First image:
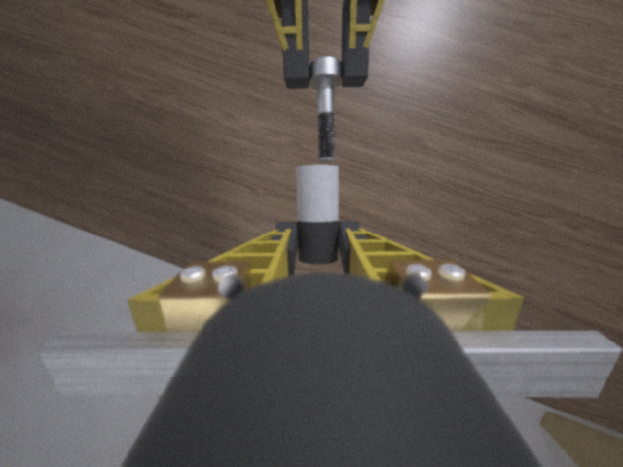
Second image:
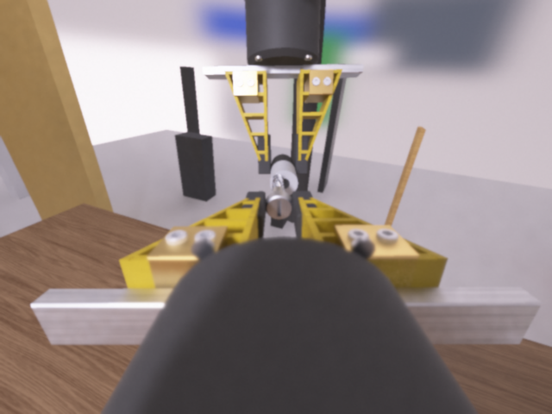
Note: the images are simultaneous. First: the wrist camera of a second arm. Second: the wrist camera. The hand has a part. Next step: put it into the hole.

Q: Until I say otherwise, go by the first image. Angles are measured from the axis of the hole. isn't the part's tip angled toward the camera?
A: yes
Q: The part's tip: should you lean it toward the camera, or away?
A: away
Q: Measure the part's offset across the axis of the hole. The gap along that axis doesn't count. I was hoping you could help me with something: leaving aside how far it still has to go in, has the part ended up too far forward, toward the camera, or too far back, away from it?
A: forward
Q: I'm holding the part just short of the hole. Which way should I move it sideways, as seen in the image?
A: Left.
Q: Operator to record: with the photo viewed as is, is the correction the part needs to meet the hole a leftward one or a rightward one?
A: Leftward
